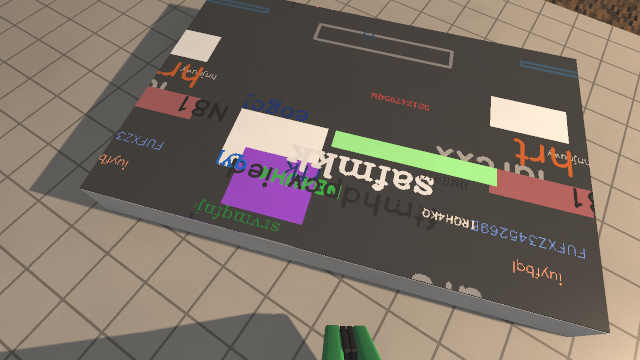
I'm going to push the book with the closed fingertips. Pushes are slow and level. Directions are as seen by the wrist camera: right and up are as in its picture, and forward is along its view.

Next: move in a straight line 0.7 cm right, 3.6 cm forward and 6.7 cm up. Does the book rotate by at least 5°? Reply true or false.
false
